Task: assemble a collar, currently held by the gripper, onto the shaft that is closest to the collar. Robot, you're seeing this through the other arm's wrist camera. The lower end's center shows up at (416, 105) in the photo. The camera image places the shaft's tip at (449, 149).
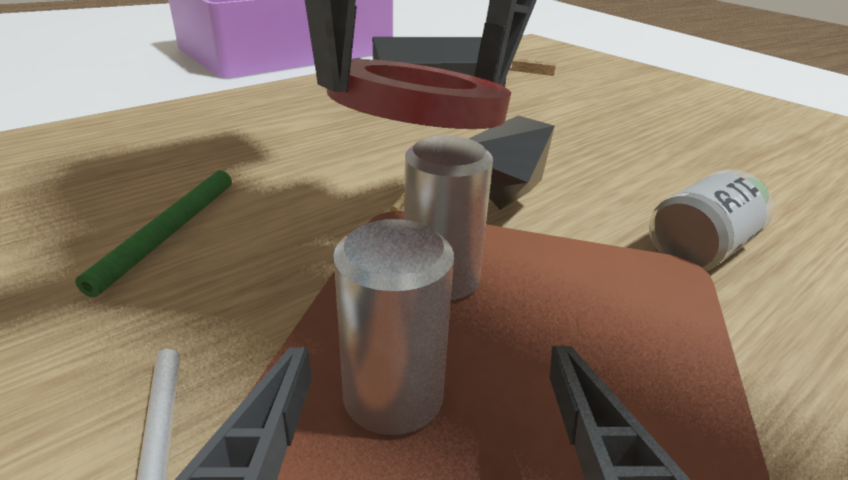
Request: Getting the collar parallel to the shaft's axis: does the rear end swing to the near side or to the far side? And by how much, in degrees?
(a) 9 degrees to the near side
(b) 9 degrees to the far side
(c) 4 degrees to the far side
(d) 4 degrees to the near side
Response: a
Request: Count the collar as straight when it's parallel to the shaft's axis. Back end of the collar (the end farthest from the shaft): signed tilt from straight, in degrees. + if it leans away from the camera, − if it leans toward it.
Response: 9°
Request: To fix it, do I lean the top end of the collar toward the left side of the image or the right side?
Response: Left side
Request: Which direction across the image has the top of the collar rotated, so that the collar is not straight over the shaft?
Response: Right
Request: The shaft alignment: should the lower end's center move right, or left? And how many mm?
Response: right, 8.8 mm
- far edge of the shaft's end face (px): (448, 135)
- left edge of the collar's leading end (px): (328, 90)
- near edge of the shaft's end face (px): (449, 165)
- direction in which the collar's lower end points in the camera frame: [-0.16, 0.91, 0.39]
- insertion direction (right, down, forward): [-0.03, 0.84, 0.54]
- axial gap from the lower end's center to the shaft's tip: 11.5 mm
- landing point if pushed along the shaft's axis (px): (415, 147)
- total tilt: 11 degrees
